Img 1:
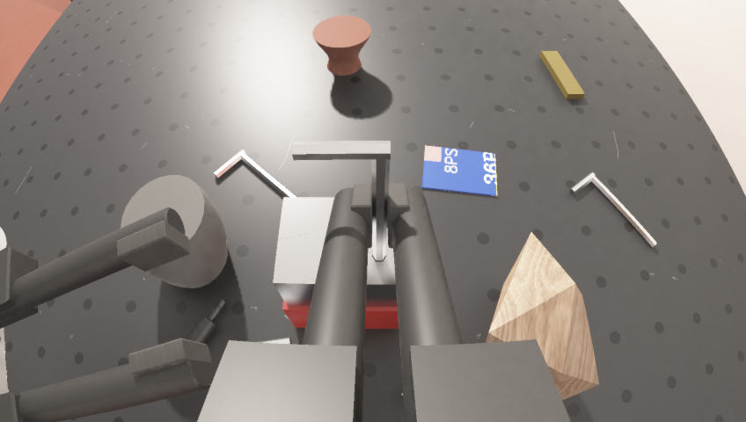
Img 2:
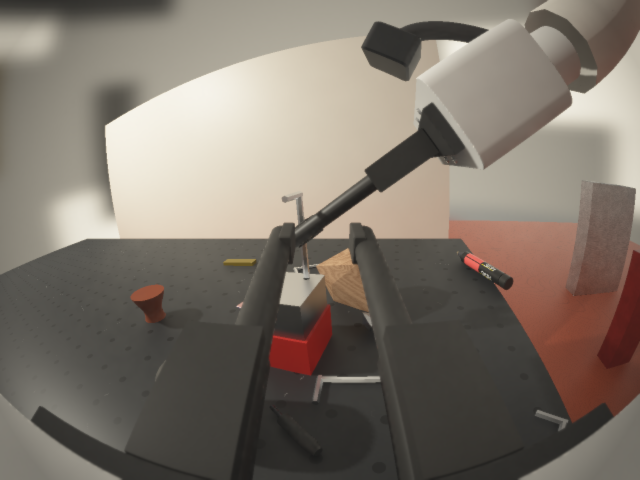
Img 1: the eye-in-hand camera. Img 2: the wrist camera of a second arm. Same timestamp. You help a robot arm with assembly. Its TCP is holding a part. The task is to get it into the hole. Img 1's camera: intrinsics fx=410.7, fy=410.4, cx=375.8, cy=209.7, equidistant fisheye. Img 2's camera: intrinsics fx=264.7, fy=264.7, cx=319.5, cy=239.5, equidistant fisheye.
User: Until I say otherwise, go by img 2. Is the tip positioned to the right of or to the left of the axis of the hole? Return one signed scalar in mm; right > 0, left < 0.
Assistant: 0.3
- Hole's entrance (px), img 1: (379, 255)
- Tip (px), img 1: (379, 255)
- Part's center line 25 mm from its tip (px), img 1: (379, 225)
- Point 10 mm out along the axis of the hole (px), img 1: (379, 244)
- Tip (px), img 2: (306, 277)
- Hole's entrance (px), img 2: (306, 278)
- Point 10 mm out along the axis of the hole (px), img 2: (305, 266)
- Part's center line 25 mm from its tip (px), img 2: (303, 247)
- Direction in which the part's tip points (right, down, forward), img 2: [0.08, 0.96, 0.28]
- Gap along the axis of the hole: 1.1 mm
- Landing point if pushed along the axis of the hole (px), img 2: (307, 278)
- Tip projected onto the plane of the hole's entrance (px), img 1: (379, 256)
